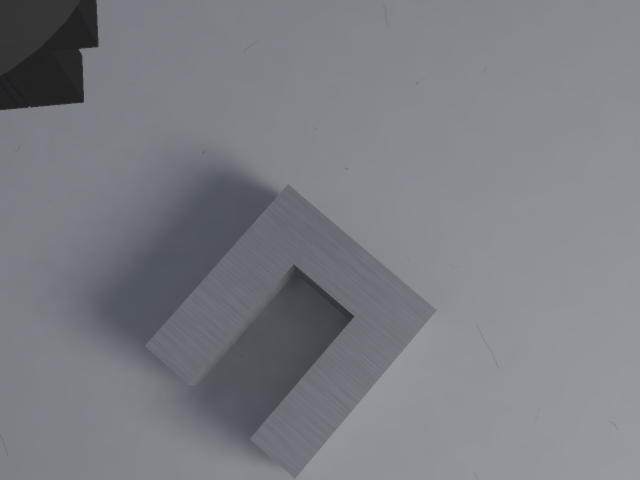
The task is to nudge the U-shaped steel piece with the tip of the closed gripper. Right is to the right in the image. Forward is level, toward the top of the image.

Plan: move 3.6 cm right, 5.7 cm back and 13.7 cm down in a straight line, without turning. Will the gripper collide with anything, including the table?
Yes
